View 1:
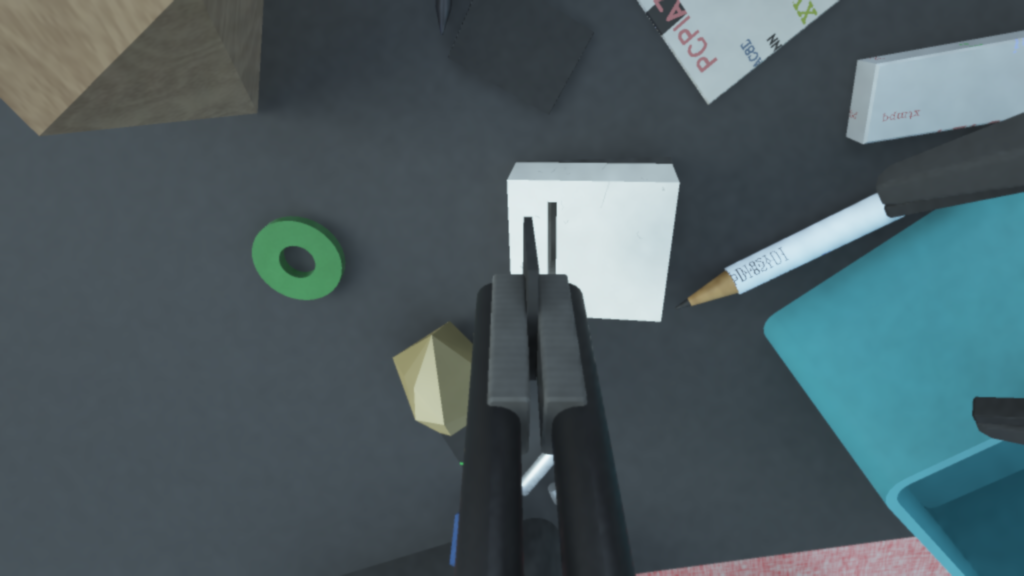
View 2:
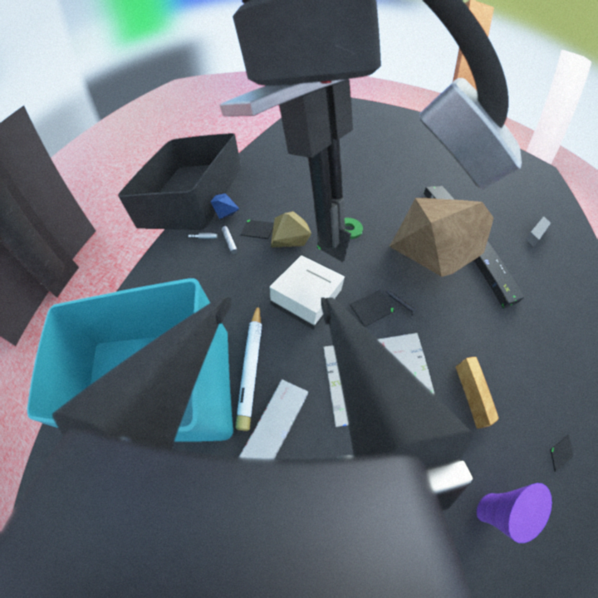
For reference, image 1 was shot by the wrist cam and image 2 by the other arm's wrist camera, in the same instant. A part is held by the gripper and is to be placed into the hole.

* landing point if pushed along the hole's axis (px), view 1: [537, 223]
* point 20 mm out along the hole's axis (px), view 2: [321, 258]
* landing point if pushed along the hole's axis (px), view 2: [326, 276]
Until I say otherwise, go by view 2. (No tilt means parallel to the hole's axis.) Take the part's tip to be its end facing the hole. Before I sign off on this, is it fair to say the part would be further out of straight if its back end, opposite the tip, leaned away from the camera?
No
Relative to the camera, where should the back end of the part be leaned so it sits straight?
Away from the camera
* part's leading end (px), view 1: [526, 263]
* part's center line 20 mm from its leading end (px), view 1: [530, 300]
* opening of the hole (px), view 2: [318, 276]
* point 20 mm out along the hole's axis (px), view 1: [545, 274]
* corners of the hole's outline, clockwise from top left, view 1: [547, 201], [556, 201], [556, 279], [547, 278]
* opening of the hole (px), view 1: [551, 241]
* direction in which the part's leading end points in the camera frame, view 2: [-0.01, 0.49, 0.87]
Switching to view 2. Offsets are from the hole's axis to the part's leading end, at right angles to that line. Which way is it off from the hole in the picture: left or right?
Right
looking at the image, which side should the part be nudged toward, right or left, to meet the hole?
left
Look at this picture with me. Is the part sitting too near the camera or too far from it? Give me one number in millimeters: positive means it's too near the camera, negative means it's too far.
-1.5 mm
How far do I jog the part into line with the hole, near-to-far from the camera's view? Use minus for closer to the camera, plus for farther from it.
-1.5 mm
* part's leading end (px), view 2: [330, 254]
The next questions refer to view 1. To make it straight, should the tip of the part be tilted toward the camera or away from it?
The tip should be tilted 6° toward the camera.
